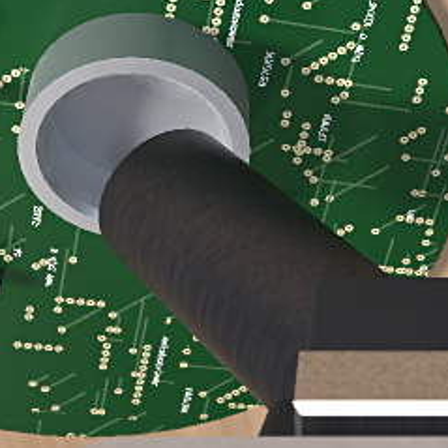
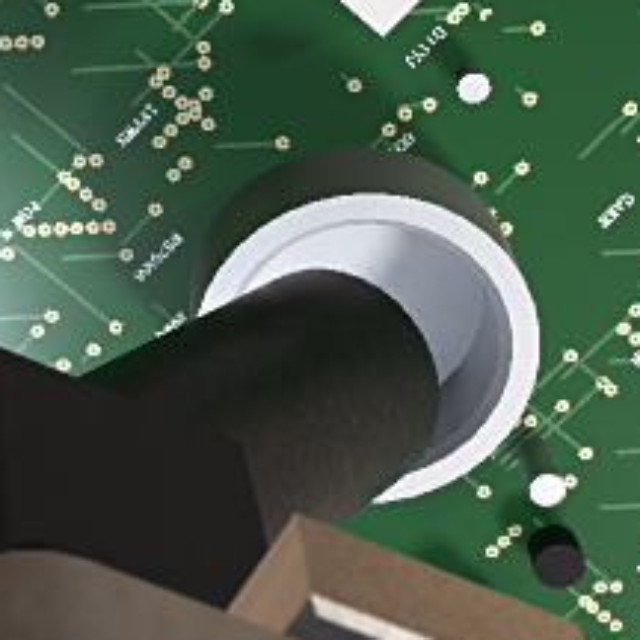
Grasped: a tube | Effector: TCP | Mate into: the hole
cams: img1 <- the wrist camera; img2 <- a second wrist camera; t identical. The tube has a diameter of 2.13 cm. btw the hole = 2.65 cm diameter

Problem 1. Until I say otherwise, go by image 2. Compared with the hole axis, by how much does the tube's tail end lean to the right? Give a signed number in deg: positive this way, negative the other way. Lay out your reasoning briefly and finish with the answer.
Tip at [331, 381]
10 mm back along its center line: [283, 411]
If it were straight, that would be at [342, 436]
The difference has a component of 52.3 px to the left
At about 11.36 px/mm, that's 52.3 / 11.36 = 4.6 mm
Its tail end leans asin(4.6 / 10) = 27° that way, so its tip points to the right
=> -27
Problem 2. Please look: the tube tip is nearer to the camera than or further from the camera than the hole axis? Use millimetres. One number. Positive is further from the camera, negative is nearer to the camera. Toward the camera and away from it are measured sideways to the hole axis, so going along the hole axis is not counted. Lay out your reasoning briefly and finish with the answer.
Image 2: tip at [331, 381], hole at [365, 352]
Image 1: tip at [167, 197], hole at [135, 152]
Let g be the gap along the axis, d the offset away from image 2's camera, and s the offset to the right in image 2
s ≈ -3.7 mm
In image 2 it looks 1.9 mm out along the axis: 0.47 g + 0.88 d + 0.02 s = 1.9
In image 1 it looks 6.1 mm out along the axis: 0.61 g - 0.5 d + 0.61 s = 6.1
Solving: g = 10.8 mm, d = -3.5 mm
=> -3.5
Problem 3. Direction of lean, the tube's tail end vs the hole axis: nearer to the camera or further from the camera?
Nearer
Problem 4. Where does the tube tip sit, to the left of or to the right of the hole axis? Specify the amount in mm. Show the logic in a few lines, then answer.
Tip at [331, 381], hole at [365, 352]
Gap along the axis ≈ 10.7 mm
Pushed straight in, it lands at [320, 328]
Its miss has a component of 38.6 px to the left
Scale that way ≈ 10.3 px/mm
Offset = 38.6 / 10.3 = 3.7 mm
=> Left, 3.7 mm
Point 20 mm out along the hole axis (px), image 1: [126, 242]
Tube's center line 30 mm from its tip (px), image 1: [285, 302]
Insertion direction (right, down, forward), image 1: [-0.11, -0.54, 0.83]
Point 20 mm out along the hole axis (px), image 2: [390, 458]
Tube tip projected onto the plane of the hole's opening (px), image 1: [170, 151]
